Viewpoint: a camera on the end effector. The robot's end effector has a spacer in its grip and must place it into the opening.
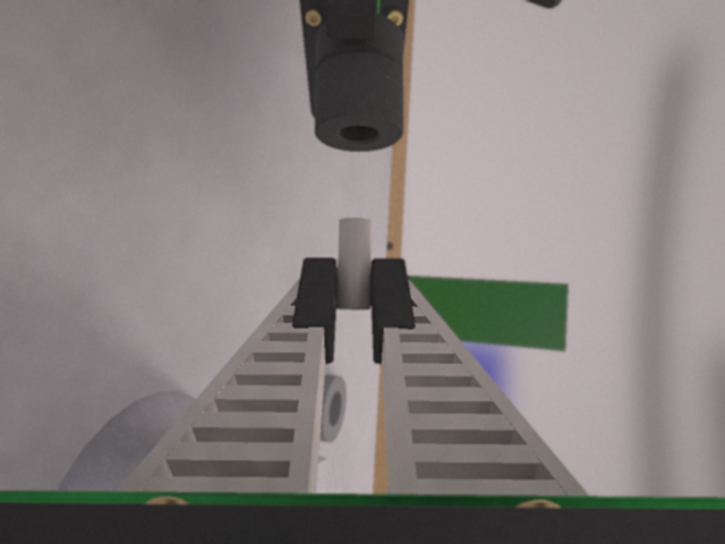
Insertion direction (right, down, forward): [0.01, -0.99, 0.13]
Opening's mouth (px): (358, 135)
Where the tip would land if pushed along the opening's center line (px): (356, 129)
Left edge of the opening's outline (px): (338, 135)
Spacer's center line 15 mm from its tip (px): (353, 292)
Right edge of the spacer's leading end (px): (372, 220)
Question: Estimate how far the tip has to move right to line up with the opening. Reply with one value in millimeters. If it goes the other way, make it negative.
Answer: +0.5
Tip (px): (355, 220)
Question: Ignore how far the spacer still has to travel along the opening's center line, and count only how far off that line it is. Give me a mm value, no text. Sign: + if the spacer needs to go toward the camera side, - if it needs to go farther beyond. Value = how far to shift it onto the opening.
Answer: -3.3
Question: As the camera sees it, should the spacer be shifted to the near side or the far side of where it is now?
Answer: the far side
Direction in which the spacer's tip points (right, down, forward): [0.02, -1.00, 0.07]
